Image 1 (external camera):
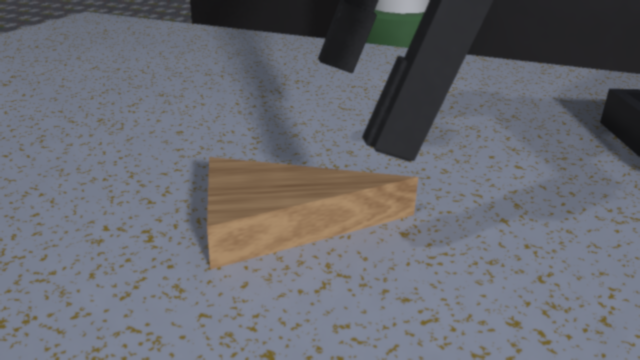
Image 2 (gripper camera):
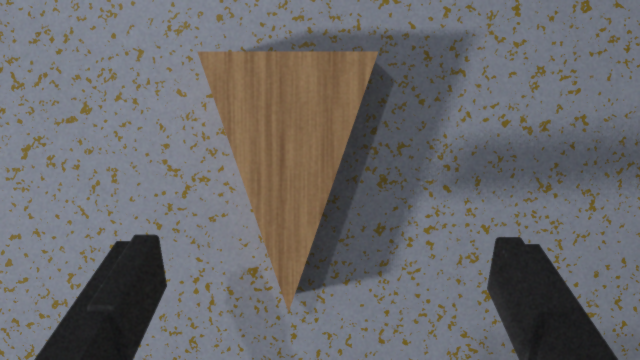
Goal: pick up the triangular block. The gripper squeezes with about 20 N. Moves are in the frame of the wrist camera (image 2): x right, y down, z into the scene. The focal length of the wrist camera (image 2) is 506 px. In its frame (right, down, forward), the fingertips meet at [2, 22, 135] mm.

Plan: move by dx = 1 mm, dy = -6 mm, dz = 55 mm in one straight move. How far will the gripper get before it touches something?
About 45 mm

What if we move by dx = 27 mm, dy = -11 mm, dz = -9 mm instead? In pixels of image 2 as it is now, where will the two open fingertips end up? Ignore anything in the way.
[261, 224] and [612, 226]

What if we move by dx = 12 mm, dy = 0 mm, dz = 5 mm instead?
[213, 258] and [528, 260]

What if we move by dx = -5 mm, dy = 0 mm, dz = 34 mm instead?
[179, 245] and [440, 246]

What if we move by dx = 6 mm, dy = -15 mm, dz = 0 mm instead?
[187, 204] and [514, 206]
